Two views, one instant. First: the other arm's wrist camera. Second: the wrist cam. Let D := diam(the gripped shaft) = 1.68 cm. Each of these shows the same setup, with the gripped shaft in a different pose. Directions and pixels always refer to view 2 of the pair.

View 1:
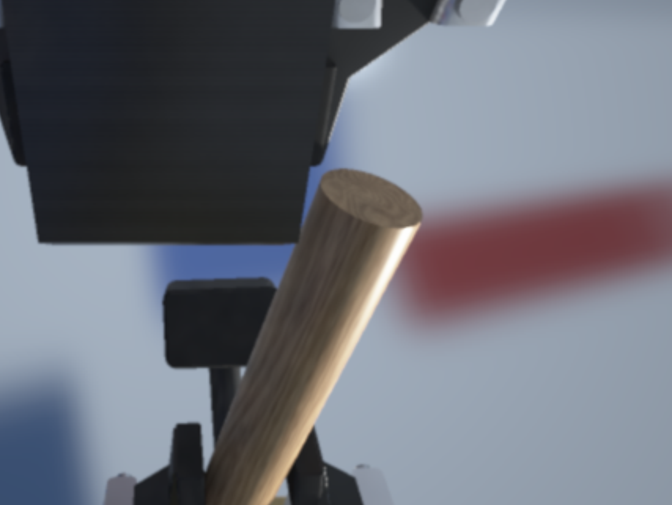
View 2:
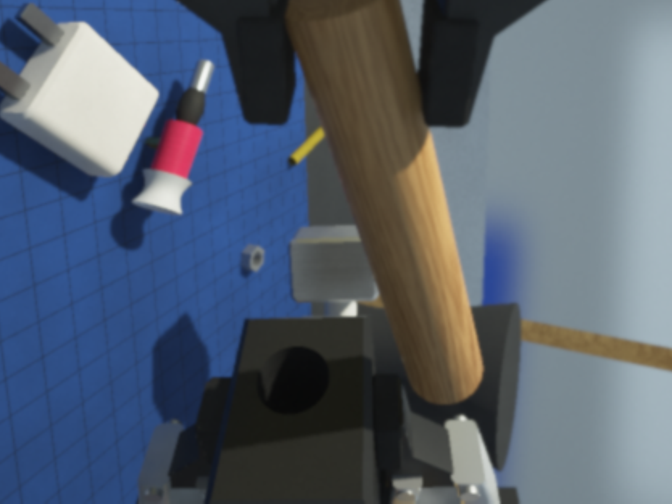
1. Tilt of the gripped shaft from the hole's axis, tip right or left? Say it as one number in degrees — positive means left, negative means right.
-11
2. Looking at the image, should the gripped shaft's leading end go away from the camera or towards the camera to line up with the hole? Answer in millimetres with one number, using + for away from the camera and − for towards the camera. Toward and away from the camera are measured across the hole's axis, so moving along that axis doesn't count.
2.9
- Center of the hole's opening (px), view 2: (293, 378)
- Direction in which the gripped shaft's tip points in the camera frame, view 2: [0.26, 0.82, 0.51]

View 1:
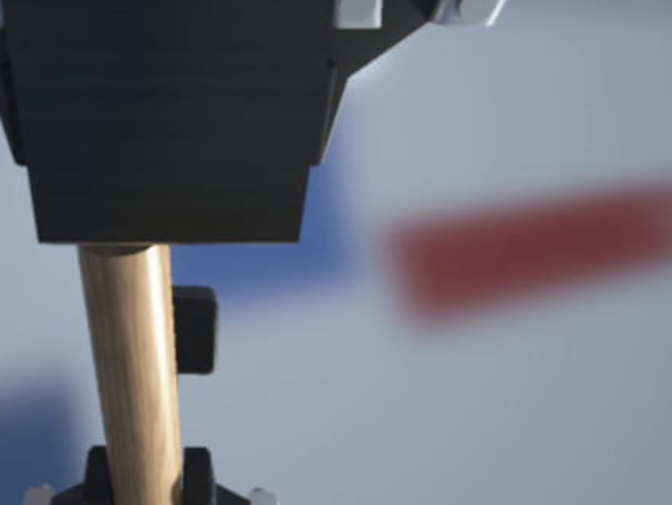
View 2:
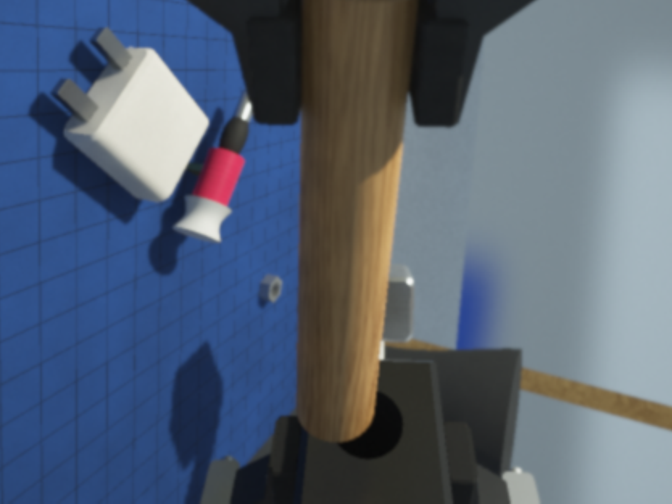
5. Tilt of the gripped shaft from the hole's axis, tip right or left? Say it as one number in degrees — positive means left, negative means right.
3
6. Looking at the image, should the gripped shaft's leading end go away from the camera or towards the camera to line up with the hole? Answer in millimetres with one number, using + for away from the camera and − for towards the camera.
4.9
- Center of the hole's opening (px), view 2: (366, 422)
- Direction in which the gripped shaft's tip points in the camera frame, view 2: [-0.05, 0.90, 0.44]

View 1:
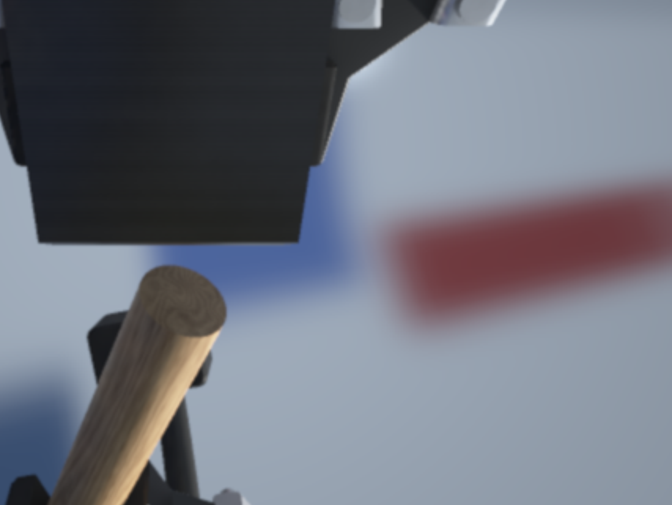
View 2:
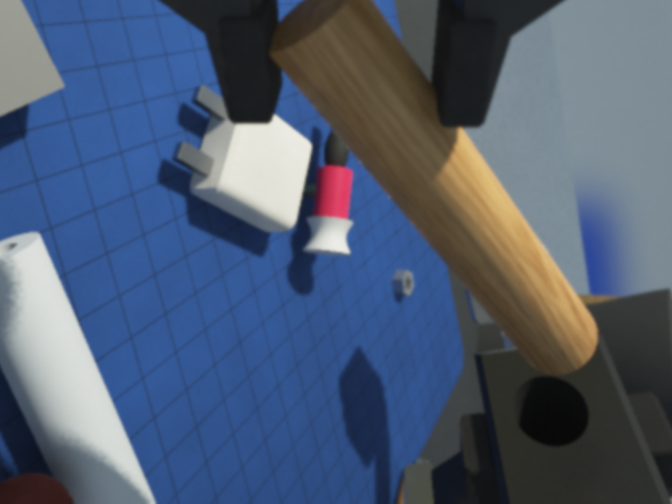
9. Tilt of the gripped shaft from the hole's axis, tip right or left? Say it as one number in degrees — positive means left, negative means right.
-18
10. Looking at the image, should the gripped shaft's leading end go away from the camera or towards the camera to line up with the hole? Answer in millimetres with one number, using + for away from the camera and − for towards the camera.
-1.9
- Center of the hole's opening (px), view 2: (549, 409)
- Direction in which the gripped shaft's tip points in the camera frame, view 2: [0.56, 0.69, 0.45]

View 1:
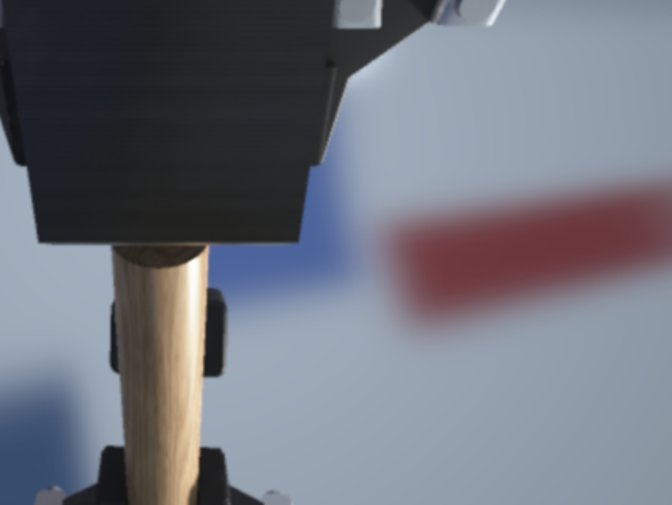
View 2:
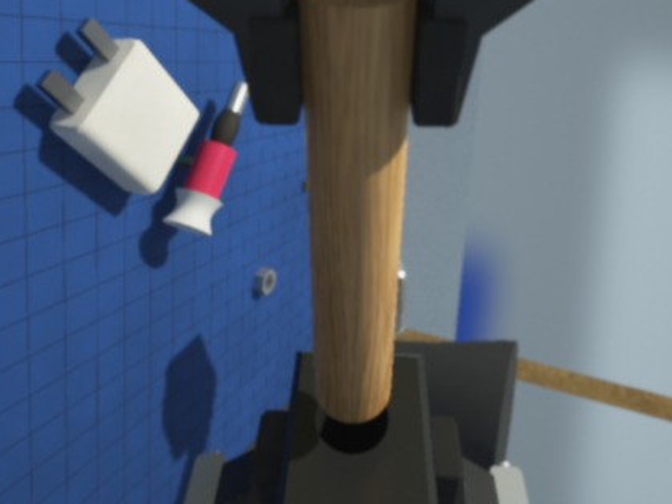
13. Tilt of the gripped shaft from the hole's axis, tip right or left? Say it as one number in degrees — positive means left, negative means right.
0
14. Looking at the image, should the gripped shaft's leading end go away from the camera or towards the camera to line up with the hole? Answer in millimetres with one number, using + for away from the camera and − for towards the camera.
0.0
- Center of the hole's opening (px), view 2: (352, 416)
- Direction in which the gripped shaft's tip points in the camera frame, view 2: [0.00, 0.87, 0.49]

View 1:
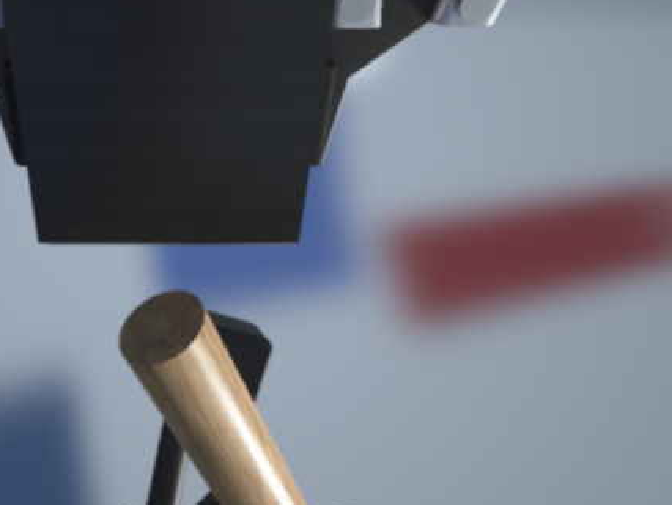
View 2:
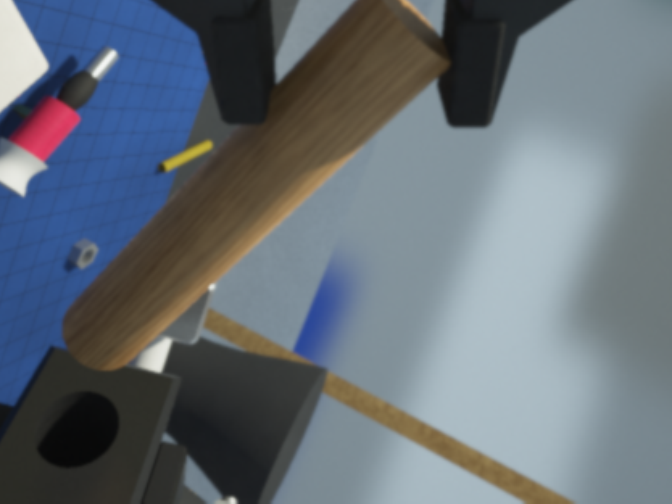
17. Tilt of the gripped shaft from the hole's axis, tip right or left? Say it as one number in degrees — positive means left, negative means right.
22
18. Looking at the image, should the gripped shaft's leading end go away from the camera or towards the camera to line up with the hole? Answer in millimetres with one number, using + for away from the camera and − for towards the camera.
-4.2
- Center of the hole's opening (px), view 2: (78, 427)
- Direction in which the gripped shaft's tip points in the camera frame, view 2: [-0.67, 0.65, 0.36]
